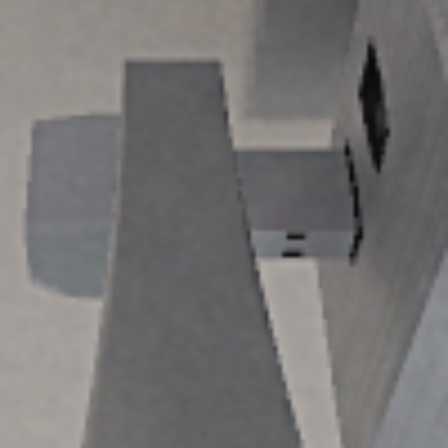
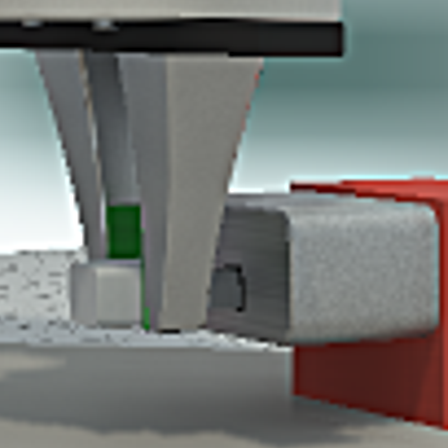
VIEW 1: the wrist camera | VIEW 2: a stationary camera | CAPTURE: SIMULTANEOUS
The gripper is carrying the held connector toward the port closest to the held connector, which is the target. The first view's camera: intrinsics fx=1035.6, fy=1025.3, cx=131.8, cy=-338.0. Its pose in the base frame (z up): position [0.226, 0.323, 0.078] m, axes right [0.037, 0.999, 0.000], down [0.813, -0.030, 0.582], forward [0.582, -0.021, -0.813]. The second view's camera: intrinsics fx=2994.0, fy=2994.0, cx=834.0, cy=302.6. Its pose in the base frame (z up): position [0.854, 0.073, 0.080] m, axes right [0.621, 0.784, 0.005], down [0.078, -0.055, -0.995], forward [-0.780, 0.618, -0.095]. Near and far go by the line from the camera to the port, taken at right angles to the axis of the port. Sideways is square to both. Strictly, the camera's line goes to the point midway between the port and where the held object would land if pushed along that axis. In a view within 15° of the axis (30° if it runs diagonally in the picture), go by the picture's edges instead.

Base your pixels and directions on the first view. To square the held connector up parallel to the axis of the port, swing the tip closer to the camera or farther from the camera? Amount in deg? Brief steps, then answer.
If it were straight, the held connector would be seen about 80° from end-on
It's seen about 80° from end-on
Its rear end leans 80 - 80 = 0°
So: 0°
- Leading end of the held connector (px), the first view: [348, 205]
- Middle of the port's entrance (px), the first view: [350, 205]
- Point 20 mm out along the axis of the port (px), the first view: [143, 205]
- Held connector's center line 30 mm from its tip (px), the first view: [38, 205]
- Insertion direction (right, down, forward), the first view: [1.00, 0.00, 0.00]
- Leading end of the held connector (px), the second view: [232, 287]
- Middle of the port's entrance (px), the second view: [233, 287]
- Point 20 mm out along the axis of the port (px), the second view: [136, 292]
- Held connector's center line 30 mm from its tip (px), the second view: [85, 295]
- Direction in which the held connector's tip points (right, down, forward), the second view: [0.81, -0.05, 0.59]
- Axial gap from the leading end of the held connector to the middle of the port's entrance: 0.2 mm
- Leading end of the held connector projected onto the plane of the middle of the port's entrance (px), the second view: [233, 287]
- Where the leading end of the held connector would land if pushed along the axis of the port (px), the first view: [350, 205]

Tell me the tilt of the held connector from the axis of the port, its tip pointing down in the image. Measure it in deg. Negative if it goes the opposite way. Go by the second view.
0
